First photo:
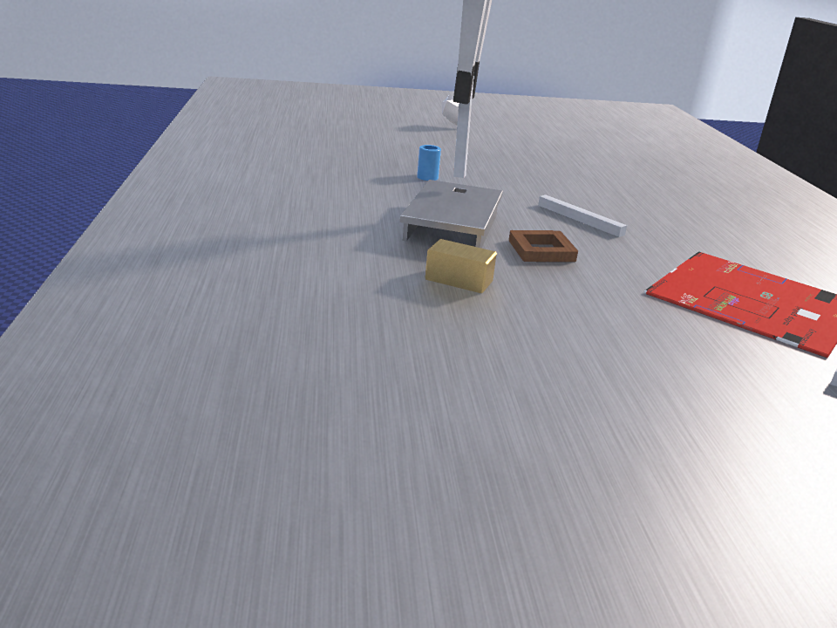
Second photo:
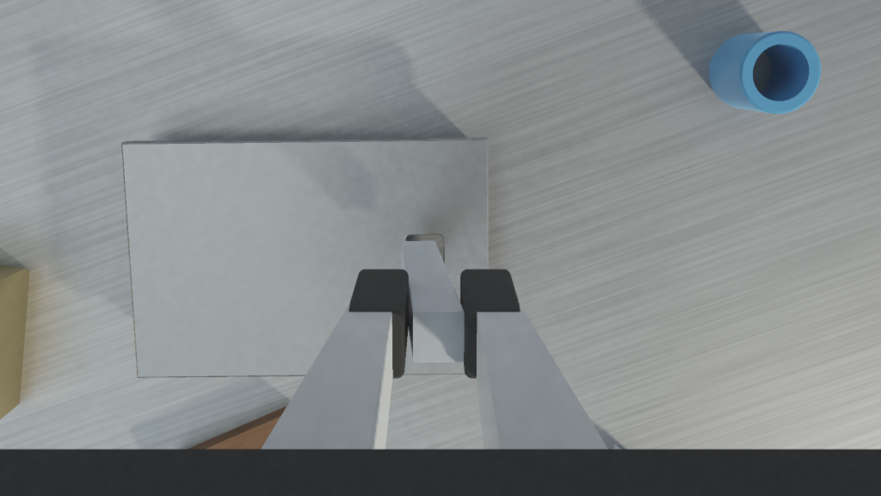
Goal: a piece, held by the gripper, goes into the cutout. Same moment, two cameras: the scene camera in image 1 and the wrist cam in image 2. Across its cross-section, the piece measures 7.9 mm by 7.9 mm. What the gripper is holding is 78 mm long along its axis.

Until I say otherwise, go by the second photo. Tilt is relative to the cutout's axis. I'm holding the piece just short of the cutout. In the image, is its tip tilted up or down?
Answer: Down
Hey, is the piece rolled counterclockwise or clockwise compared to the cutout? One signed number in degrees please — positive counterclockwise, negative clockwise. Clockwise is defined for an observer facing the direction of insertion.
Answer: -1
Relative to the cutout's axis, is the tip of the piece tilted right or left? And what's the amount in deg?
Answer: left, 3°
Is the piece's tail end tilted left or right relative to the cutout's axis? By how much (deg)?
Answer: right, 3°
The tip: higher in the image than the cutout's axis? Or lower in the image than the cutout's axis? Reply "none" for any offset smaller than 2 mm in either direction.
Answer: none
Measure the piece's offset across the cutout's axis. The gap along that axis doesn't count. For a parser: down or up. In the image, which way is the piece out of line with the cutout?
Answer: up
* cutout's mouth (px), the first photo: [459, 190]
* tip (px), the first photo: [459, 176]
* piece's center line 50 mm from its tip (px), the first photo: [465, 106]
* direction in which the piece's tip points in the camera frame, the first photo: [-0.05, 0.91, 0.40]
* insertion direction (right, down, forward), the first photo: [-0.08, 0.88, 0.46]
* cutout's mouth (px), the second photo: [424, 253]
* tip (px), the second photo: [418, 258]
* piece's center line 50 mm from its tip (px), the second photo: [429, 301]
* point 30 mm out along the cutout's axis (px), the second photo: [423, 280]
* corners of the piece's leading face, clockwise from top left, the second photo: [400, 241], [435, 240], [435, 275], [400, 275]
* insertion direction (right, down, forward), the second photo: [0.00, -0.18, 0.98]
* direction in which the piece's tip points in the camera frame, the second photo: [-0.06, -0.15, 0.99]
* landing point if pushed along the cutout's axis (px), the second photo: [419, 249]
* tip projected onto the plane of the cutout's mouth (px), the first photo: [458, 190]
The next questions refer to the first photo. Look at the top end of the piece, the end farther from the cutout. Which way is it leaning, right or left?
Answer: Left
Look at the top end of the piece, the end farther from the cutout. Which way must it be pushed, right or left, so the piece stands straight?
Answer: Right
